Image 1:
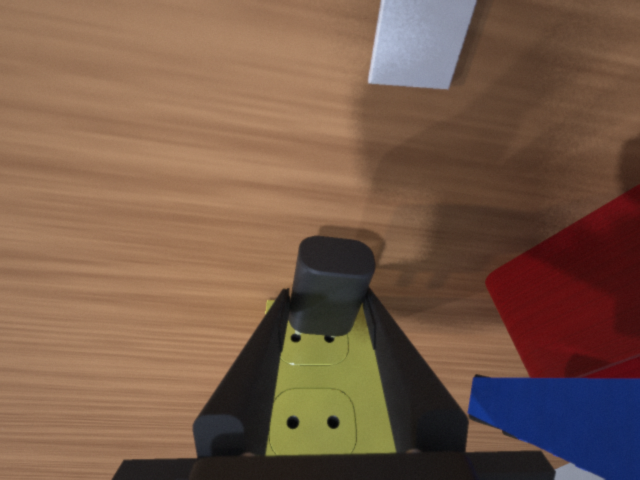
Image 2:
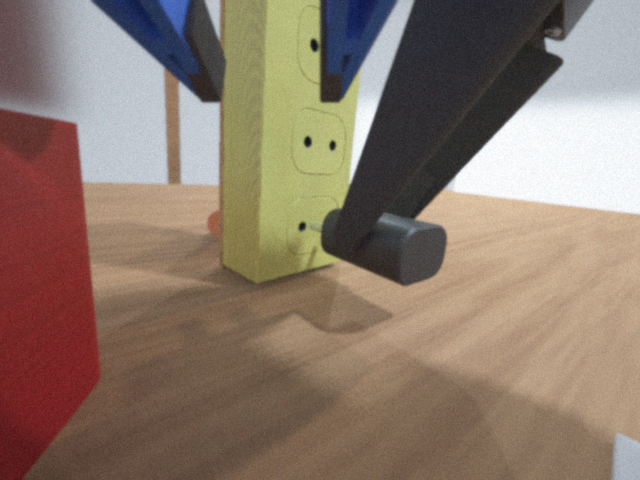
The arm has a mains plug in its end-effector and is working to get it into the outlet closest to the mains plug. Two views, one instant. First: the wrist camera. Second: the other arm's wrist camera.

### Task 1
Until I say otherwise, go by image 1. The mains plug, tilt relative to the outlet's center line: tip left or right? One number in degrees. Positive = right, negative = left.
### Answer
-6
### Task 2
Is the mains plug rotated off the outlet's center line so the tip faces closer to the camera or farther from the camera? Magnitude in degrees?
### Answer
0°
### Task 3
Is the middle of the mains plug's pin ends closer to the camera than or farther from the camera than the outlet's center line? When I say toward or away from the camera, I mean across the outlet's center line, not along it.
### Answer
closer
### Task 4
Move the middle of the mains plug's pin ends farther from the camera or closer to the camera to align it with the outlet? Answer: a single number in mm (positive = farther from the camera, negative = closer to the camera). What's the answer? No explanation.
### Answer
2.5
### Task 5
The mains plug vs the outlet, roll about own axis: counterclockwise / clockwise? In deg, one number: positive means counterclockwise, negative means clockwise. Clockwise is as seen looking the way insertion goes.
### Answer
-1
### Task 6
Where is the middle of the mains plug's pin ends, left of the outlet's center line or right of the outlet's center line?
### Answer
right
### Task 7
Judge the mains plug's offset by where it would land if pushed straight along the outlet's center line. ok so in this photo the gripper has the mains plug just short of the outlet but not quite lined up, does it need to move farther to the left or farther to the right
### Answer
farther to the left
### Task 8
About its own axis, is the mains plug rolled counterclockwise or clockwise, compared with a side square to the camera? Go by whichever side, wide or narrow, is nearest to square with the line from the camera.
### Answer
counterclockwise
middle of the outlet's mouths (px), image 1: [312, 337]
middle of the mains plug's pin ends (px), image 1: [316, 333]
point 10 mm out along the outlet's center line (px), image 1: [313, 328]
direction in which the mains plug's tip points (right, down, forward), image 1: [-0.16, 0.73, 0.67]
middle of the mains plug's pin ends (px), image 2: [324, 224]
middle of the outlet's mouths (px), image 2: [314, 225]
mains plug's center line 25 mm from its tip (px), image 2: [358, 234]
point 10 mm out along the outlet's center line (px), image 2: [327, 228]
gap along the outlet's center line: 9.3 mm
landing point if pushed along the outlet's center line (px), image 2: [313, 220]
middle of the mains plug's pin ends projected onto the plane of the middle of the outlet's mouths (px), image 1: [315, 342]
